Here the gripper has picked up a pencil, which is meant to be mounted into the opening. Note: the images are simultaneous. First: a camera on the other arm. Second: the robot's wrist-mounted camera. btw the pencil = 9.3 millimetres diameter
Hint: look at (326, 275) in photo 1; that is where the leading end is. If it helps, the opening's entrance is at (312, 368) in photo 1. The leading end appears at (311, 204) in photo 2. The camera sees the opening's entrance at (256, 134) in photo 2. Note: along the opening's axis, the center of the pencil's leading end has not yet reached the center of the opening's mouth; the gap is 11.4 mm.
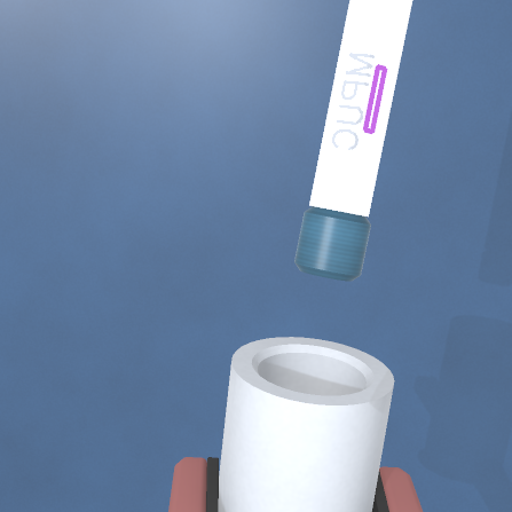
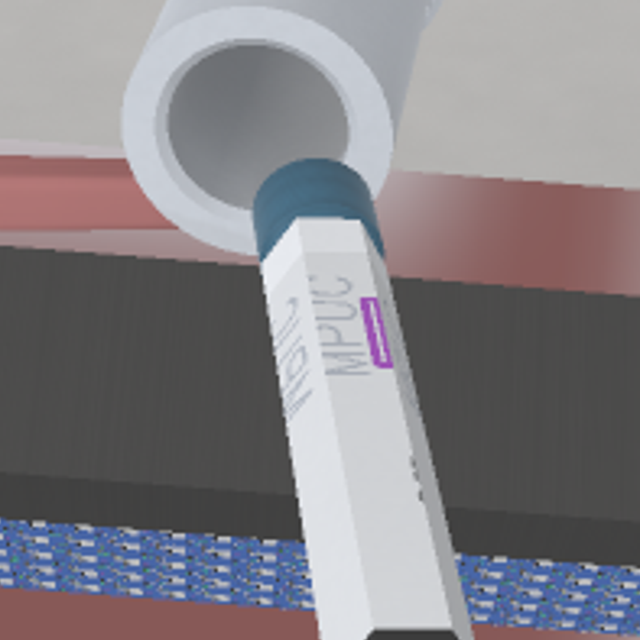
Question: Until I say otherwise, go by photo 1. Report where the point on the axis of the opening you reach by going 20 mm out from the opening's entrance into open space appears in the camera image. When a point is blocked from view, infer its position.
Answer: (332, 225)

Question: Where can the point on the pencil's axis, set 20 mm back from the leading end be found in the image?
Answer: (355, 130)

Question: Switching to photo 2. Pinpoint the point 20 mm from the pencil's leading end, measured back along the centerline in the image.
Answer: (339, 347)

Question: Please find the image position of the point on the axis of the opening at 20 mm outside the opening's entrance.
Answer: (216, 246)

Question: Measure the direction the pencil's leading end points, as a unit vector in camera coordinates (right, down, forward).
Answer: [-0.11, -0.56, 0.82]

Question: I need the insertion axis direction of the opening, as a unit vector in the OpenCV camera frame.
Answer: [0.12, -0.50, 0.86]

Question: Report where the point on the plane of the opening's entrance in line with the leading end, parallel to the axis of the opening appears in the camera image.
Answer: (329, 142)

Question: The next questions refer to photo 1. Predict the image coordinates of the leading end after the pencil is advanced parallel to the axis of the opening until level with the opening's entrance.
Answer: (315, 352)

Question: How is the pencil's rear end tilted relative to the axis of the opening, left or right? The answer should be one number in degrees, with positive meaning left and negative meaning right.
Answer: -3

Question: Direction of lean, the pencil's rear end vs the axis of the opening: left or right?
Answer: right

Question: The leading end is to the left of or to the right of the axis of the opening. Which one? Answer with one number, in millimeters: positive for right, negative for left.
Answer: 0.0

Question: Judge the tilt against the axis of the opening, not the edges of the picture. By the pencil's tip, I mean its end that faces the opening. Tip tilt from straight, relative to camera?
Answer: 13° toward the camera.

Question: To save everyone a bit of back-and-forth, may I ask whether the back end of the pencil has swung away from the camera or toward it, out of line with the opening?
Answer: Away

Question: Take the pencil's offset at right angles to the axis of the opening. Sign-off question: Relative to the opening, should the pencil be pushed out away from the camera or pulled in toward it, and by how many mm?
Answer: In toward the camera, 5.9 mm

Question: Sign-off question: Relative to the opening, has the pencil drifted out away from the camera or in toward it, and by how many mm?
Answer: Out away from the camera, 5.9 mm

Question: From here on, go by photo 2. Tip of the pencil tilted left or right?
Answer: Left

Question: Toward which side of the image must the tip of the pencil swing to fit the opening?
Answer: Right
